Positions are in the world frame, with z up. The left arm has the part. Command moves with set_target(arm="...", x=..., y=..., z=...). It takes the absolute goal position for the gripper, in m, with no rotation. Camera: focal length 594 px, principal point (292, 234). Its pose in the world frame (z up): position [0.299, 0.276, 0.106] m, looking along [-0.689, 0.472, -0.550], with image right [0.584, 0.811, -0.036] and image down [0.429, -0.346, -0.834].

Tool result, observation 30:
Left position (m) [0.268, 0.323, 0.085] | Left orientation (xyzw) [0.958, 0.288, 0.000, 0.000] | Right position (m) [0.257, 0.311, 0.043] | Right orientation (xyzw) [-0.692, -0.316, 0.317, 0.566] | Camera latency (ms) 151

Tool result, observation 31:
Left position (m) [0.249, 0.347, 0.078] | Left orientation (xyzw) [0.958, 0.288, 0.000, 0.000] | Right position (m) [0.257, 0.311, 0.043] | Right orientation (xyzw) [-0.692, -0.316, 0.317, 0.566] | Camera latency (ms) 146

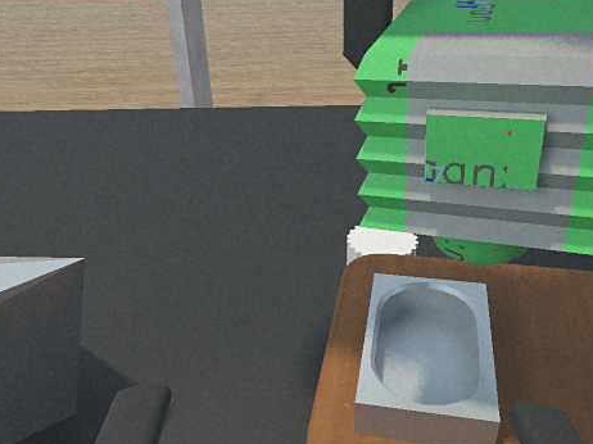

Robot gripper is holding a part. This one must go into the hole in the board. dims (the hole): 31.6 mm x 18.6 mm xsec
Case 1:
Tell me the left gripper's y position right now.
0.347
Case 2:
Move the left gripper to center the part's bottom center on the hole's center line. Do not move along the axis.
set_target(arm="left", x=0.244, y=0.343, z=0.078)
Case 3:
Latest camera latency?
146 ms
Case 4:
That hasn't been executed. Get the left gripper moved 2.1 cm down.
set_target(arm="left", x=0.249, y=0.347, z=0.057)
